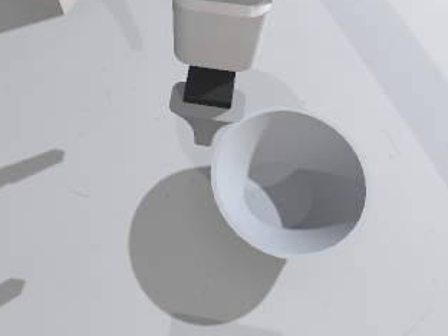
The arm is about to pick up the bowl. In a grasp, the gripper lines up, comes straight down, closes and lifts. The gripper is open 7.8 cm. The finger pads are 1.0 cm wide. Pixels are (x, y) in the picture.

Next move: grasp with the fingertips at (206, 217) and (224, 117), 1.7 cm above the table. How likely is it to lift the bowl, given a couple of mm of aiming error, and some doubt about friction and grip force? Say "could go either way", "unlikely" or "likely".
unlikely
